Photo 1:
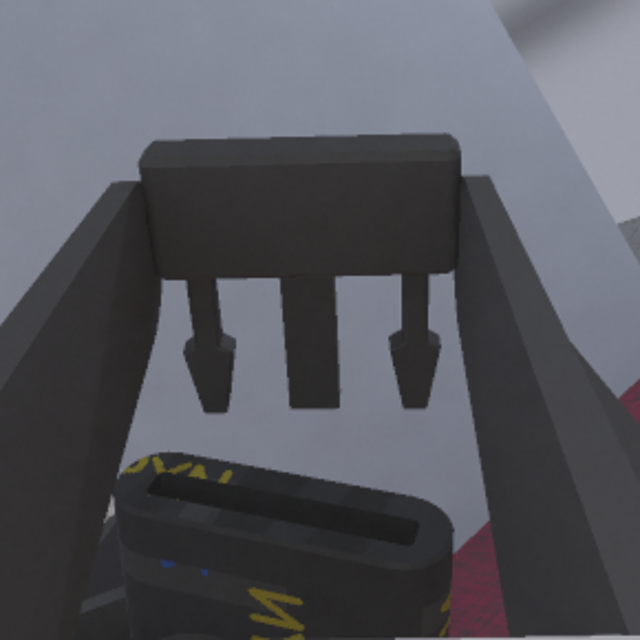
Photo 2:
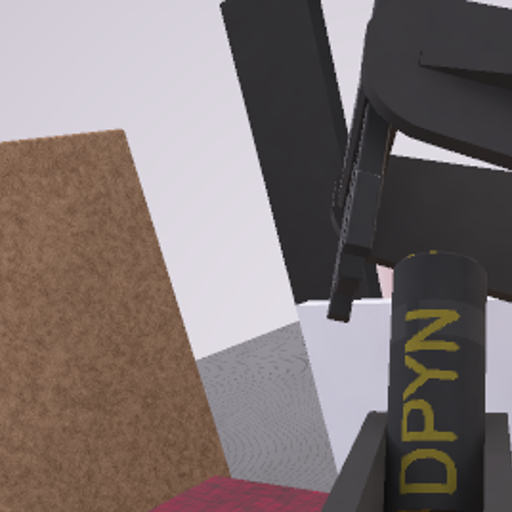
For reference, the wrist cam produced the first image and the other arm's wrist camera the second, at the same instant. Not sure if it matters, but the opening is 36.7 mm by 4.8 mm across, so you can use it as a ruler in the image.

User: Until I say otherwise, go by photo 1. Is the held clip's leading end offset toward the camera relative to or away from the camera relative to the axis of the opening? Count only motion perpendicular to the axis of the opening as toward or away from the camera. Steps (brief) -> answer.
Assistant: Photo 1: leading end at (315, 402), opening at (279, 506)
Photo 2: leading end at (346, 287), opening at (449, 317)
Let g be the gap along the axis, d the offset away from photo 1's camera, and s the offset to the right in photo 1
s ≈ 5.4 mm
In photo 1 it looks 14.1 mm out along the axis: 0.76 g + 0.65 d - 0.02 s = 14.1
In photo 2 it looks -16.9 mm across the axis (right is positive): -0.96 d - 0.3 s = -16.9
Solving: g = 5.1 mm, d = 15.9 mm
Answer: away
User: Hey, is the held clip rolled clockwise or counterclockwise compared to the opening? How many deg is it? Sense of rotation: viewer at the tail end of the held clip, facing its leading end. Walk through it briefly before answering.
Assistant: Across its leading end, its midline runs from (204, 404) to (426, 400)
Matched to the opening, that would run from (213, 385) to (424, 420)
So it's rolled about 15° counterclockwise
Answer: counterclockwise, 15°
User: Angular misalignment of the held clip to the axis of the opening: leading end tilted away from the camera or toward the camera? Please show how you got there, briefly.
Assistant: Leading end at (315, 402)
30 mm back along its center line: (304, 223)
If it were straight, that would be at (311, 213)
The difference has a component of 8.6 px toward the camera
At about 3.03 px/mm, that's 8.6 / 3.03 = 2.8 mm
Its tail end leans asin(2.8 / 30) = 5° that way, so its leading end points away from the camera
Answer: away
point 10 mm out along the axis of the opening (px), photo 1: (277, 444)
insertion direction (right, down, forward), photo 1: [0.00, 0.92, 0.38]
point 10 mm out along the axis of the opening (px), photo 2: (450, 261)
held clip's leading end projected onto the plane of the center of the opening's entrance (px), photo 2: (345, 315)
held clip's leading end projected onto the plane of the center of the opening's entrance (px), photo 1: (316, 429)
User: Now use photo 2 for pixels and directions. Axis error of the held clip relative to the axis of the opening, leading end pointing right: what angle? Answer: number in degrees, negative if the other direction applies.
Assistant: -6
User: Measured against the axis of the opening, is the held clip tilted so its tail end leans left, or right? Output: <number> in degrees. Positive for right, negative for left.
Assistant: 6
